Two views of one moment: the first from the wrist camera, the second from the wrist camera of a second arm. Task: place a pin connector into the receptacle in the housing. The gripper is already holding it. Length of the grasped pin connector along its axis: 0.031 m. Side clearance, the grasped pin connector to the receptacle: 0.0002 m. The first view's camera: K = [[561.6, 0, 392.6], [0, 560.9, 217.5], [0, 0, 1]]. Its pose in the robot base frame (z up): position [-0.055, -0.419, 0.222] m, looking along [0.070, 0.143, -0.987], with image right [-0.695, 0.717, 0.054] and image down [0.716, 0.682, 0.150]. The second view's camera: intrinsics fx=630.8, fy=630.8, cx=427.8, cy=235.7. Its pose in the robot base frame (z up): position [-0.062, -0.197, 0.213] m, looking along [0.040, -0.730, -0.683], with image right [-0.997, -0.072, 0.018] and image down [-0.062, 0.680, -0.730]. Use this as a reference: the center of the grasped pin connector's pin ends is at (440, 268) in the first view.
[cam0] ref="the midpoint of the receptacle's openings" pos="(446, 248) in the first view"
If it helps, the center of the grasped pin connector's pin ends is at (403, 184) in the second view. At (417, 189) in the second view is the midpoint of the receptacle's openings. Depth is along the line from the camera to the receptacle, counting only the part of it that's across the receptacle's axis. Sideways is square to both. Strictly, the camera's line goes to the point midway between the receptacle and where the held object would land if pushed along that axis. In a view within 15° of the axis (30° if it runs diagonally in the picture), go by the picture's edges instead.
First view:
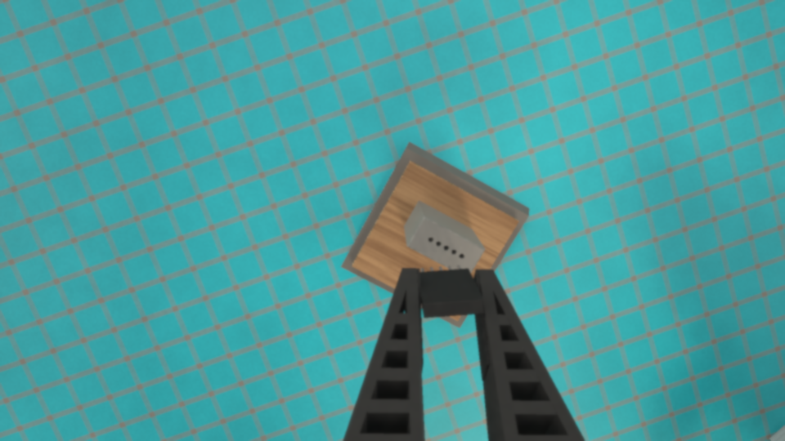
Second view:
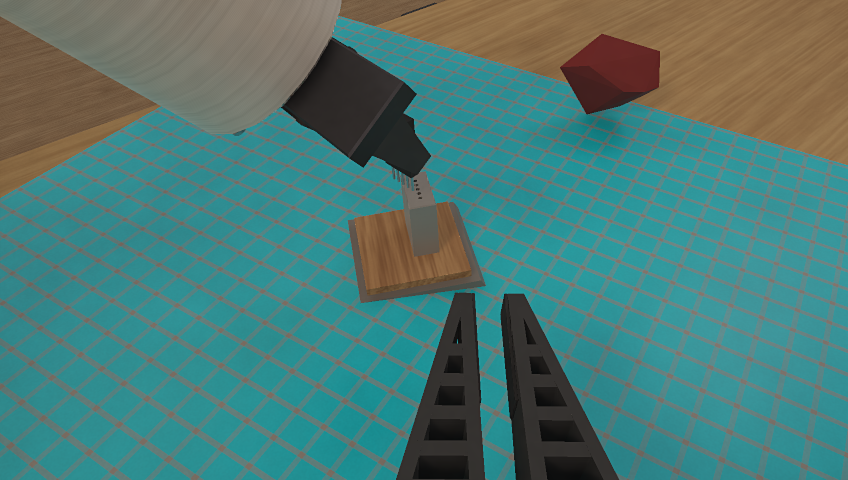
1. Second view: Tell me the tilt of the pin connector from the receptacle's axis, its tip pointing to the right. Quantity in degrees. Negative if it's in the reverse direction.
0
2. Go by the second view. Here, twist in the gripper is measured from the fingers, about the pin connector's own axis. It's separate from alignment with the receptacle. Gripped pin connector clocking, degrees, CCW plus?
+5°
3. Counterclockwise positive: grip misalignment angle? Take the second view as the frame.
+5°
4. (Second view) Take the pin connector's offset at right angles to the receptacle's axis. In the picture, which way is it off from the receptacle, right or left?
left
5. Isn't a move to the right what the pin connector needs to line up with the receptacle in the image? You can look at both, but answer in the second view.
Yes
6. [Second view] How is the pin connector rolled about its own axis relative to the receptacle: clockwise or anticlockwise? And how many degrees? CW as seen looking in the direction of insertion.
Anticlockwise, 33°
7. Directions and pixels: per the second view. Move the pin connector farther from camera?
Yes
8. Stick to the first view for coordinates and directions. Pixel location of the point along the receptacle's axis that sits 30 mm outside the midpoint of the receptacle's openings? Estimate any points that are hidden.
(460, 283)
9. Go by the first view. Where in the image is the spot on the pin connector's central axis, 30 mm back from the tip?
(453, 308)
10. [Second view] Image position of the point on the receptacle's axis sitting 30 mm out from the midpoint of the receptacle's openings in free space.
(411, 120)
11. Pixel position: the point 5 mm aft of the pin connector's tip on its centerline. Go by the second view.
(402, 173)
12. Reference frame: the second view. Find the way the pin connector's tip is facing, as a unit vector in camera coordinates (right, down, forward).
[0.06, 0.72, 0.69]
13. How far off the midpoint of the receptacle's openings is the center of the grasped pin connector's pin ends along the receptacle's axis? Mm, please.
3.8 mm
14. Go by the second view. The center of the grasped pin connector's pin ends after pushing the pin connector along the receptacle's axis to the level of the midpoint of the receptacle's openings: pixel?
(404, 192)
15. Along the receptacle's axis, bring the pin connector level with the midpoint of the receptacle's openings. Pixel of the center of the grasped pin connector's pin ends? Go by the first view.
(439, 263)
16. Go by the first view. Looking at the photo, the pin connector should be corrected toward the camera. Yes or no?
Yes
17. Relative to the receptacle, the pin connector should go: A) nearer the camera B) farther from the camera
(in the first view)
A
